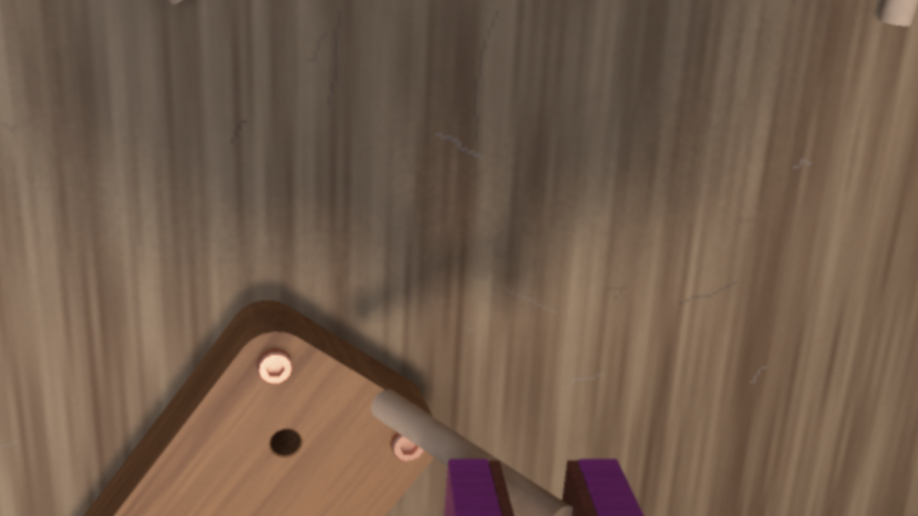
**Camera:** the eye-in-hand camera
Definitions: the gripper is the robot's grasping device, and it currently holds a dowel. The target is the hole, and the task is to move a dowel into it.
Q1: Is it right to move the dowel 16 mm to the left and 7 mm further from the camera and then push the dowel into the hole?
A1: No. Swing the dowel's rear end 26 degrees to the left and 10 degrees nearer to the camera, pivoting on its tip. Then make that move, and slide it straight in.
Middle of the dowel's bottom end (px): [383, 403]
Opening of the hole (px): [285, 443]
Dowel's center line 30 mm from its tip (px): [531, 502]
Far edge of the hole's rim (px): [290, 455]
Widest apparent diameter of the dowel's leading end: 32 px
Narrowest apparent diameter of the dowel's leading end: 21 px
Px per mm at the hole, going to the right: 6.5
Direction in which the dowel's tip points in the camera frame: [-0.57, -0.38, 0.73]
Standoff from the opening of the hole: 10 mm
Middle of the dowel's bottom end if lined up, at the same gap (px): [294, 476]
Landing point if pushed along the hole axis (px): [370, 372]
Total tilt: 28 degrees
